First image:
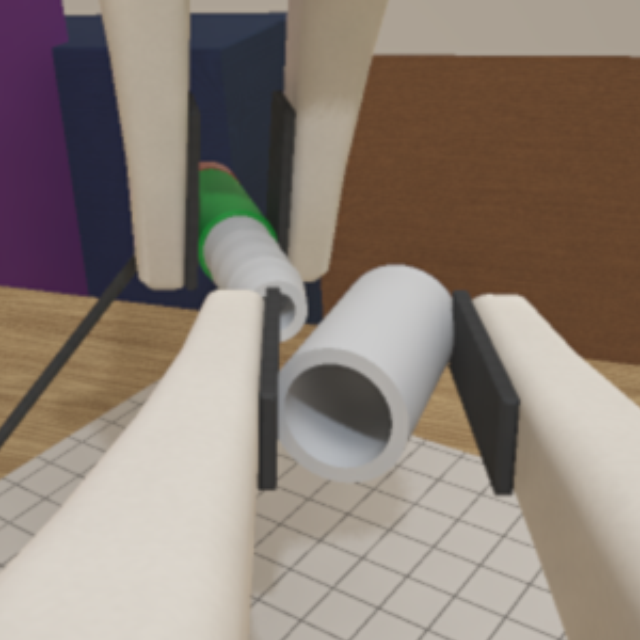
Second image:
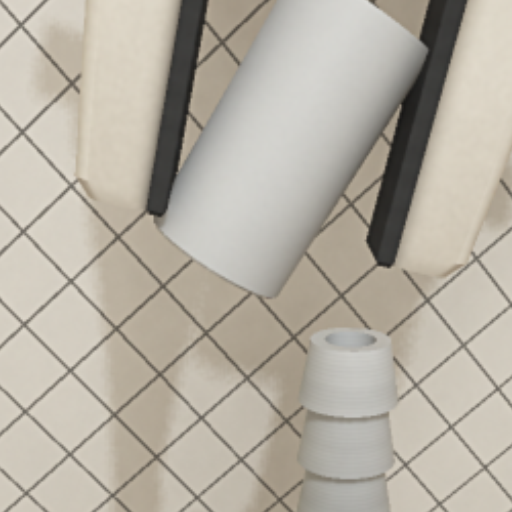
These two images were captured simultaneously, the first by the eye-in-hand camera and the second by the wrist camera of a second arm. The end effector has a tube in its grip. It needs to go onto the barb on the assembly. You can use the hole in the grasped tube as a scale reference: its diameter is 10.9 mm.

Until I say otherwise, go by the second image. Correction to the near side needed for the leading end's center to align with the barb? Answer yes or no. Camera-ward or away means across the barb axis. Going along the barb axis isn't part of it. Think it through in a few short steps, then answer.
The second image: leading end at [215, 258], barb at [350, 339]
The first image: leading end at [401, 320], barb at [275, 312]
Let g be the gap along the axis, d the offset away from the second image's camera, and s the offset to the right in the second image
s ≈ -13.5 mm
In the second image it looks 7.3 mm out along the axis: 0.95 g + 0.3 d + 0.02 s = 7.3
In the first image it looks 8.6 mm out along the axis: 0.4 g + 0.79 d - 0.47 s = 8.6
Solving: g = 8.4 mm, d = -1.4 mm
Answer: no
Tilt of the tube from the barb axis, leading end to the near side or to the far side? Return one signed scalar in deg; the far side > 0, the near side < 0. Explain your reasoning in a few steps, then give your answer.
If it were straight, the tube would be seen about 77° from end-on
It's seen about 80° from end-on
Its tail end leans 80 - 77 = 3° to the far side, so its leading end points to the near side
Answer: -3
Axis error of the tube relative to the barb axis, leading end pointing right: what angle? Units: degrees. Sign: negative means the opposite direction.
-32
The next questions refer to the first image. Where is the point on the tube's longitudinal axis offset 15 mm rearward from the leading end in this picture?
[367, 371]
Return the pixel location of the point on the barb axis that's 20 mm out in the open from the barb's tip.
[313, 376]
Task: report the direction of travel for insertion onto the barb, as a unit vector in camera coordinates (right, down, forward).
[-0.20, -0.22, 0.95]
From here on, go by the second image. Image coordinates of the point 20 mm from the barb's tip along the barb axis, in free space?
[359, 131]
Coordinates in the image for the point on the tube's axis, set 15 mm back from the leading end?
[299, 119]
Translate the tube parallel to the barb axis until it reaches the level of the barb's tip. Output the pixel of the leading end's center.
[216, 342]
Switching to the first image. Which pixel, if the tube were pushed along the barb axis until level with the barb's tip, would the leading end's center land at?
[380, 297]
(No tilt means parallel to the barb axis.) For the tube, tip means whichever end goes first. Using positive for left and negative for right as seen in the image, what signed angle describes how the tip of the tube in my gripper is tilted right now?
-32°
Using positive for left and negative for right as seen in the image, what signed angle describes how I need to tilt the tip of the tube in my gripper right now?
32°
